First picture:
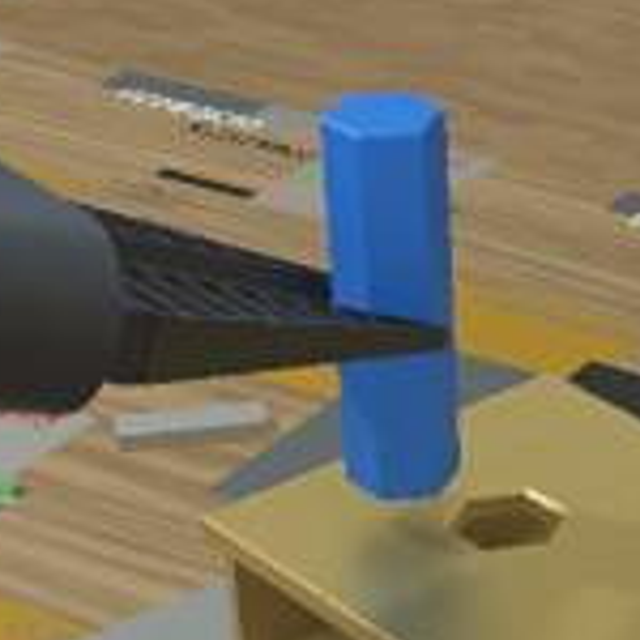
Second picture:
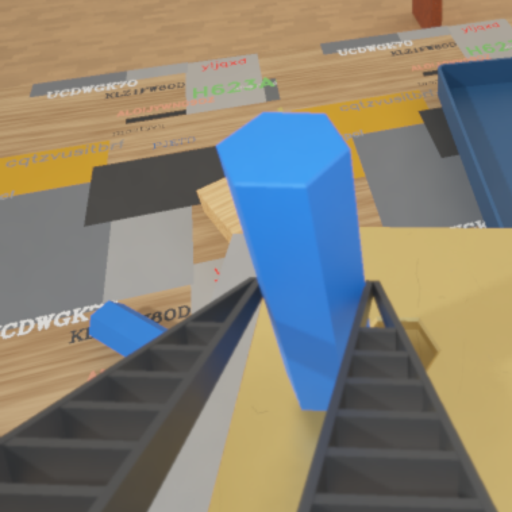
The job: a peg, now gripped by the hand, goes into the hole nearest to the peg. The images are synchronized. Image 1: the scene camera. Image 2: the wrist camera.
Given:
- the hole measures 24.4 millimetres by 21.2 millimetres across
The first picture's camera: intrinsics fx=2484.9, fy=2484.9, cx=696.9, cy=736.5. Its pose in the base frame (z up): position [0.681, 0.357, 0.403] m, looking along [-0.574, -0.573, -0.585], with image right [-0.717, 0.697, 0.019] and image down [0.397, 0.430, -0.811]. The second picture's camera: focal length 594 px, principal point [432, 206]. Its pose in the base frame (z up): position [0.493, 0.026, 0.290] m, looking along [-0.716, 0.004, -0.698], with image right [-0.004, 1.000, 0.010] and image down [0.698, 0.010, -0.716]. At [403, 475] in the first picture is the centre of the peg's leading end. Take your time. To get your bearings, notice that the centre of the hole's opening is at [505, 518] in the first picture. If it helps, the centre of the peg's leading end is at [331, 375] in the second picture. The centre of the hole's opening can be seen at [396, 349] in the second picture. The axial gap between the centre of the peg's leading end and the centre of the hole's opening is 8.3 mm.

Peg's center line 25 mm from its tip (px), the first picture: [397, 365]
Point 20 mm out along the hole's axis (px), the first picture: [503, 432]
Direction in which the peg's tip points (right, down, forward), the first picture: [-0.02, 0.81, 0.59]
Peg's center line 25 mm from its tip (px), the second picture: [319, 320]
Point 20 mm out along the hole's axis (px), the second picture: [393, 308]
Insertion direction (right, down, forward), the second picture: [-0.01, 0.72, 0.70]
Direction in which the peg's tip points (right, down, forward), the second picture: [-0.01, 0.72, 0.70]
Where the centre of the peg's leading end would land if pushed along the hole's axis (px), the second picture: [334, 390]
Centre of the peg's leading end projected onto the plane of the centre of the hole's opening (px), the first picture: [405, 510]

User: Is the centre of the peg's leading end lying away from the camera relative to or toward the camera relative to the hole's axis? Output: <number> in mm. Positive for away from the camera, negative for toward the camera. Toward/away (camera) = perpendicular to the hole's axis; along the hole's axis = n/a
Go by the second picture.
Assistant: -10

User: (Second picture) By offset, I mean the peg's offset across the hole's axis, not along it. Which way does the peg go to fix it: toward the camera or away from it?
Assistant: Away from the camera, 10 mm.

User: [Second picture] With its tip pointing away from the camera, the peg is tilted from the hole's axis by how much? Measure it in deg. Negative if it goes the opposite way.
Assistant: 0

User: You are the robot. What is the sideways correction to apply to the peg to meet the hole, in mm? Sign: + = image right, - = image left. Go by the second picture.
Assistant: +19 mm

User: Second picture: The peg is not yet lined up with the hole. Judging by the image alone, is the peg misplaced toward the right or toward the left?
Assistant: Toward the left

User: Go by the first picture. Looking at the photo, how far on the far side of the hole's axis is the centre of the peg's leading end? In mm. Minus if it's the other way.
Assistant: 5
